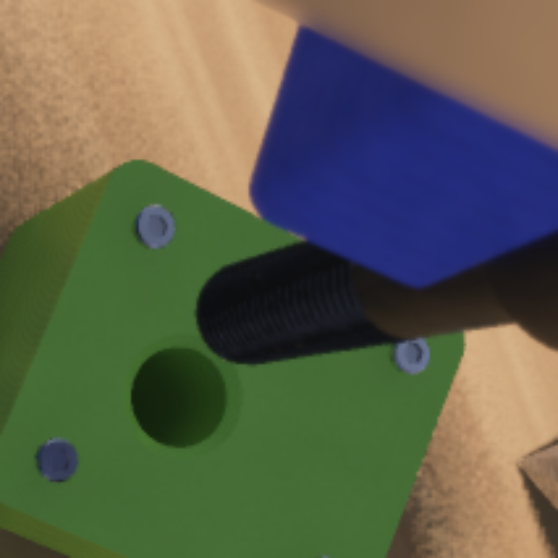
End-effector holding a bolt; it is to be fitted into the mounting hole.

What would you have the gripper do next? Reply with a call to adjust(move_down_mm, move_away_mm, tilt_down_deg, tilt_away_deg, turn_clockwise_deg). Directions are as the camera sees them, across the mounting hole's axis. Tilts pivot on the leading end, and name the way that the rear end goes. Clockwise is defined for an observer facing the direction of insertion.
adjust(6.0, 3.3, 0, 0, 0)
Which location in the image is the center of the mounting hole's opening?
[183, 396]
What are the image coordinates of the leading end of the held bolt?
[242, 314]
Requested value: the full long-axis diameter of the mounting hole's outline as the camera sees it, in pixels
102
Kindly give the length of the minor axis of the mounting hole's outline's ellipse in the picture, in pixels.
96
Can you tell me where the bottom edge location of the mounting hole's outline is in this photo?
[191, 446]
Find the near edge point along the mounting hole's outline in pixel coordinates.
[135, 405]
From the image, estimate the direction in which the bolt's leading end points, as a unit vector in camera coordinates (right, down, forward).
[-0.32, 0.01, 0.95]
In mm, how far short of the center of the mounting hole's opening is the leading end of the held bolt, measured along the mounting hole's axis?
27.0 mm
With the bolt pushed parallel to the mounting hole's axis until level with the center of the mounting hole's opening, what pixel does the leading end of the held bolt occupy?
[139, 338]
